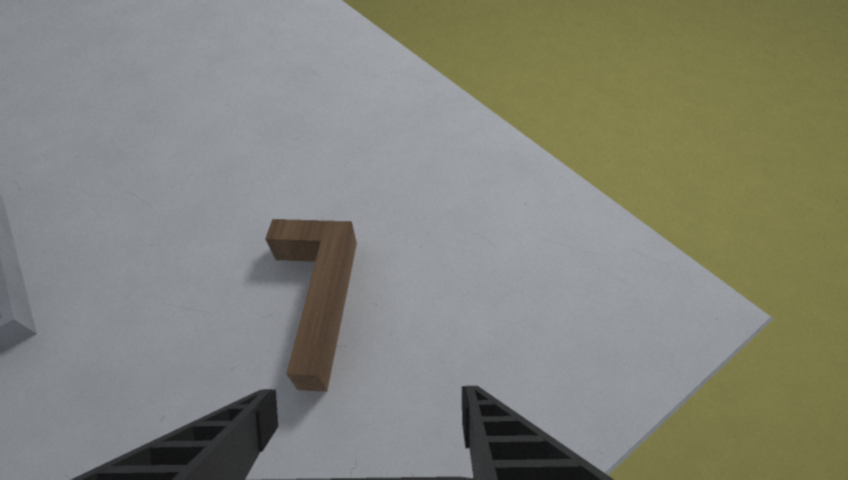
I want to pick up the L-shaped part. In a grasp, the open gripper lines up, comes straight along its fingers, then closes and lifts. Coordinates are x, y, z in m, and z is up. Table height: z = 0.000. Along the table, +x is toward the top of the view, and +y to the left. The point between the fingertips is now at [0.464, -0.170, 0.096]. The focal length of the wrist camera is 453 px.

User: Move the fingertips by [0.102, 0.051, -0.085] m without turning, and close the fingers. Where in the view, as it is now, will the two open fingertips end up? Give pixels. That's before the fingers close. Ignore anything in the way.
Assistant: [268, 295] and [371, 292]

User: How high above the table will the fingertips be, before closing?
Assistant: 0.011 m

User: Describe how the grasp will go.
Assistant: It's held firmly, and lifts cleanly.
